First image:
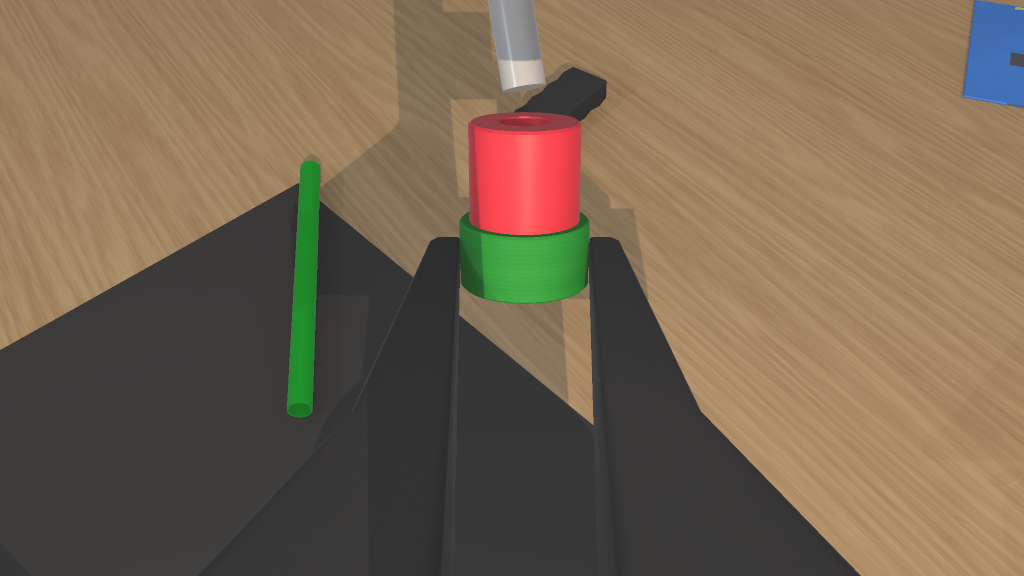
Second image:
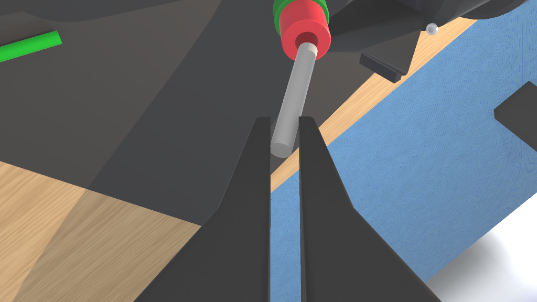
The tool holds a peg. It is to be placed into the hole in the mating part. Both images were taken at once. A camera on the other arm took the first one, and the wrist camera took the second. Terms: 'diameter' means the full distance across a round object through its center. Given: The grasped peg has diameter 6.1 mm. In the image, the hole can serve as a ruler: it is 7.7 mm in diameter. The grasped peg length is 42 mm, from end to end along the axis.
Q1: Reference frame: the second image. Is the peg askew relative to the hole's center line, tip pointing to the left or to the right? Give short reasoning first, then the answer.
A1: Tip at [308, 50]
30 mm back along its center line: [289, 118]
If it were straight, that would be at [320, 108]
The difference has a component of 32.6 px to the left
At about 3.63 px/mm, that's 32.6 / 3.63 = 9.0 mm
Its tail end leans asin(9.0 / 30) = 17° that way, so its tip points to the right
Final answer: Right
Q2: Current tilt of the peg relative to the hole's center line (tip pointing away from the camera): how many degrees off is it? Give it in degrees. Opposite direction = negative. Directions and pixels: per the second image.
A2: -4
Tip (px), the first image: [524, 88]
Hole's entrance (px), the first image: [524, 121]
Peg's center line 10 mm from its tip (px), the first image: [512, 15]
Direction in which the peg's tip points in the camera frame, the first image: [0.16, 0.98, 0.07]
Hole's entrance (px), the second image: [306, 42]
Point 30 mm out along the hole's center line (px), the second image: [318, 98]
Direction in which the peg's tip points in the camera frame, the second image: [0.22, -0.76, 0.62]
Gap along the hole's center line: 4.6 mm
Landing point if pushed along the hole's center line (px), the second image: [306, 42]
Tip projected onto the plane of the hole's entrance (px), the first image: [524, 121]
